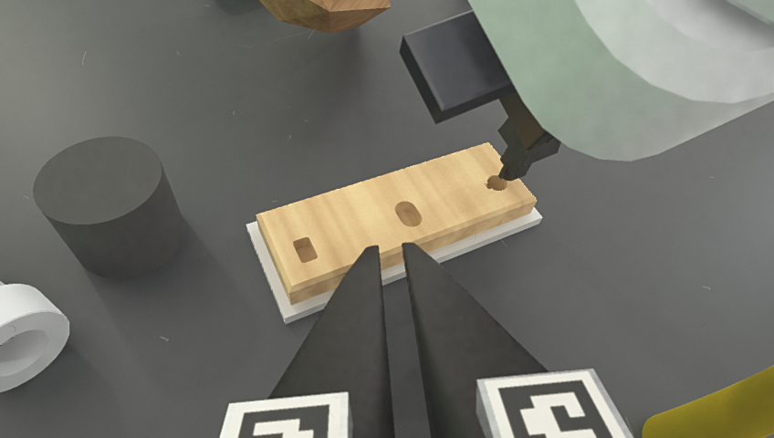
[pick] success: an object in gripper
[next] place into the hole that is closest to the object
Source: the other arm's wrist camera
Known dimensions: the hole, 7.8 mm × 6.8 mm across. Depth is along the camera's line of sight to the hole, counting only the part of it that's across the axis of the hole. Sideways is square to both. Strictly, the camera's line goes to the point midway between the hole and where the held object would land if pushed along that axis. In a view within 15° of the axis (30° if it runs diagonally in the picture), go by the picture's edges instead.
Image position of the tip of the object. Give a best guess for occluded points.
[508, 173]
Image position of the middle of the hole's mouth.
[497, 182]
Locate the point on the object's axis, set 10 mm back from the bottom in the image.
[517, 158]
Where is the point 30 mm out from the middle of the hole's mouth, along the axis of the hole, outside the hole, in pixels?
[524, 115]
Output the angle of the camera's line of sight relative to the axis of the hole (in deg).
45°
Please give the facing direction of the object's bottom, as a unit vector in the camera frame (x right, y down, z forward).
[-0.08, 0.43, 0.90]
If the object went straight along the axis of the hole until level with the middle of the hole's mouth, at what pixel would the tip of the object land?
[506, 178]
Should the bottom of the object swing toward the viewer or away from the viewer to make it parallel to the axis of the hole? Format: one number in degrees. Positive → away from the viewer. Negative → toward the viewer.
-11
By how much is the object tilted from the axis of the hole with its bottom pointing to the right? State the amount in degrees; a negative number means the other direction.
-4
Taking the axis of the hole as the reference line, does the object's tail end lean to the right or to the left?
Right
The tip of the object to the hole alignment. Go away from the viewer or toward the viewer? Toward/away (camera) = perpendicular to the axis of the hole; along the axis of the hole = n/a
Toward
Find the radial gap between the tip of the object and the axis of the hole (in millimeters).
4.3 mm
